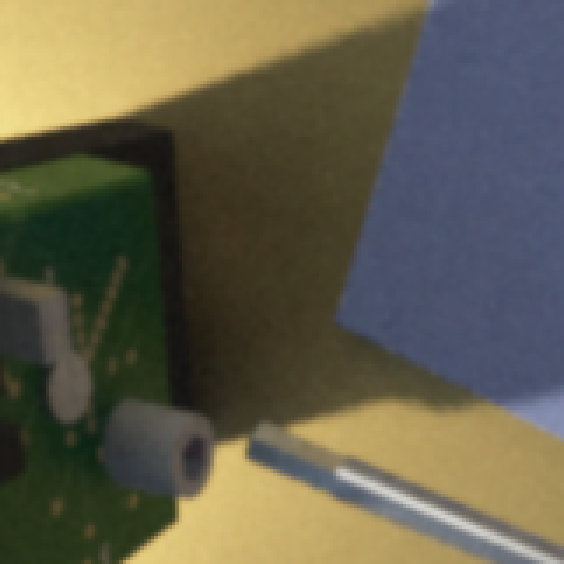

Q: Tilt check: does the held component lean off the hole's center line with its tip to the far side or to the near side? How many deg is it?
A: 5° to the near side
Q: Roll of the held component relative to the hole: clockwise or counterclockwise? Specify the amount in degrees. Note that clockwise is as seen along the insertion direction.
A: Hard to tell from this view: somewhere between 21° clockwise and 13° counterclockwise. A closer look or another angle would help.
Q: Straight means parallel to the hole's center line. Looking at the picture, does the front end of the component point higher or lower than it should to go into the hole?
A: higher
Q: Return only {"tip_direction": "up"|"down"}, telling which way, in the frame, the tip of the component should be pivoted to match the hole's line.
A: {"tip_direction": "down"}
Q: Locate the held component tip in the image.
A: (254, 440)
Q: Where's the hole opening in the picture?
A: (194, 457)
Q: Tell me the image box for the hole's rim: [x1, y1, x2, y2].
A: [182, 434, 205, 480]
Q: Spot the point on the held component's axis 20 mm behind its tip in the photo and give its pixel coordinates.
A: (424, 512)
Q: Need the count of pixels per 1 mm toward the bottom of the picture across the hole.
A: 8.7
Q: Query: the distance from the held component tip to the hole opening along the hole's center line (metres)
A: 0.007
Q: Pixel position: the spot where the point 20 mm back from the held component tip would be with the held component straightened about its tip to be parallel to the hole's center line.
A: (430, 480)
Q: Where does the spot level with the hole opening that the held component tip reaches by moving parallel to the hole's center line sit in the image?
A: (192, 426)
